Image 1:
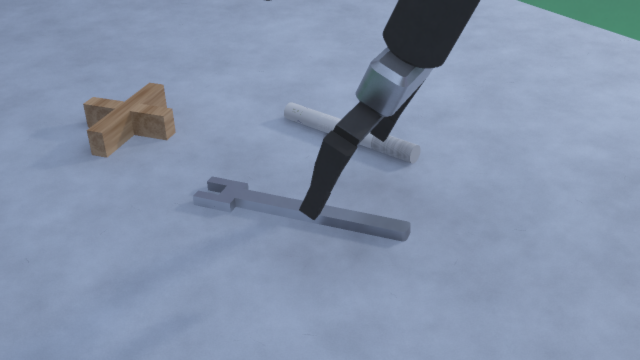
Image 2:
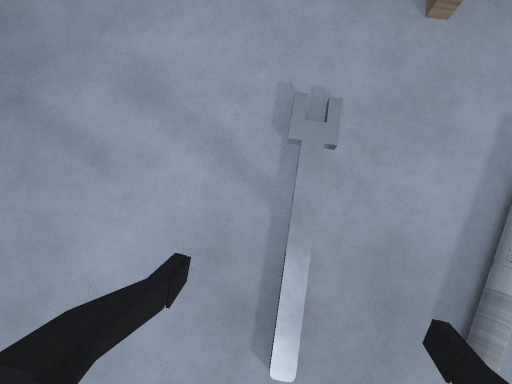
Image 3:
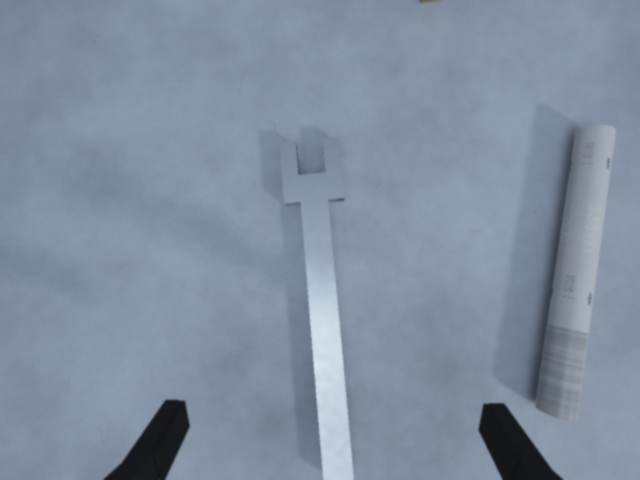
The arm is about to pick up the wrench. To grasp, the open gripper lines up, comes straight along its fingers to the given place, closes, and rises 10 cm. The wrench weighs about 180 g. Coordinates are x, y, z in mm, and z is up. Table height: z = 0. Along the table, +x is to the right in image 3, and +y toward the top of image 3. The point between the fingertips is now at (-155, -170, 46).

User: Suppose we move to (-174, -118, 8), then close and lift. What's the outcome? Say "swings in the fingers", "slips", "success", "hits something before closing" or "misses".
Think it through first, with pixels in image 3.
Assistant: Open fingertips: (189, 272) and (403, 271)
Their height above the table: 8 mm
Way in: clear.
The fingers overlap it by 3 mm from their tips.
Width at the pads: 14 mm
Once gripped, the pads press on it about 10° from head-on.
Weight: about 180 g
Center of mass: (322, 287)
The pads can hold that.
Answer: success
